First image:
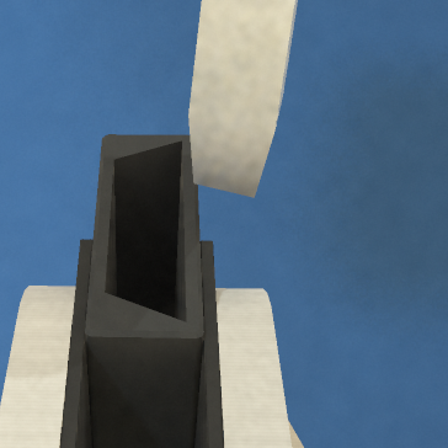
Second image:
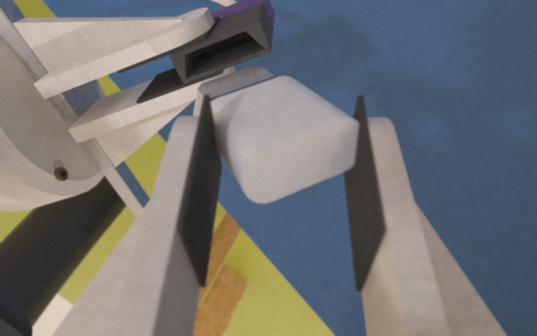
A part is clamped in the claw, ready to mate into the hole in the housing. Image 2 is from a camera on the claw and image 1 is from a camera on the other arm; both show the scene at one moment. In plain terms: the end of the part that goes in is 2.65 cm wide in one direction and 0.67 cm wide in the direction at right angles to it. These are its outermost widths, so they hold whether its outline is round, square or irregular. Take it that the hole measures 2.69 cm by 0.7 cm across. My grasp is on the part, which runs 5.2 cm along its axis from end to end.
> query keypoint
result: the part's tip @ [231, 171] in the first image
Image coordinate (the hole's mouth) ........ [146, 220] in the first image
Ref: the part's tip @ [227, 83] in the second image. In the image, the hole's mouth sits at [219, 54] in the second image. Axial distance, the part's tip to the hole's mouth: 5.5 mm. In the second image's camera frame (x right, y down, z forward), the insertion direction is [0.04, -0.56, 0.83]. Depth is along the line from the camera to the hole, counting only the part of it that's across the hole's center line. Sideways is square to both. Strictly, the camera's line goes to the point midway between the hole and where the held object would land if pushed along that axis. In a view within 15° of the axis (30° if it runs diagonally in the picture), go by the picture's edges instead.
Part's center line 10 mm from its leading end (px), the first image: [248, 51]
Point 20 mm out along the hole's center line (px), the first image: [149, 11]
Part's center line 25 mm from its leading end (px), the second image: [256, 112]
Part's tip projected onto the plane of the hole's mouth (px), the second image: [230, 76]
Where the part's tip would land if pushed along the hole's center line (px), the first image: [226, 221]
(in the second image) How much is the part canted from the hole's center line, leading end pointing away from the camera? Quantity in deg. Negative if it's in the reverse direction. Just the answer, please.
14
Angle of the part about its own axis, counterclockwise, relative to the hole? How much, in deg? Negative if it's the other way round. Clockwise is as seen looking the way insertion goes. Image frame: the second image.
-10
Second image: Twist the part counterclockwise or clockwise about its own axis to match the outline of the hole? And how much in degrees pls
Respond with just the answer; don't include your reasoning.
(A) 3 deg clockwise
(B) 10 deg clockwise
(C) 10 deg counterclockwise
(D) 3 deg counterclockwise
C
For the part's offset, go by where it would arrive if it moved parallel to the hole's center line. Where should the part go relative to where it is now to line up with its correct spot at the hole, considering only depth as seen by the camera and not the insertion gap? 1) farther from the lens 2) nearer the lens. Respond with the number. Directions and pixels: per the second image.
2
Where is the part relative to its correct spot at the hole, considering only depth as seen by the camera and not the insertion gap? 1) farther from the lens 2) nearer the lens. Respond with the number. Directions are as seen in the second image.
1
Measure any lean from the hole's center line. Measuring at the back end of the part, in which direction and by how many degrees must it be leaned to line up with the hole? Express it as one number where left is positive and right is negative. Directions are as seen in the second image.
+20°
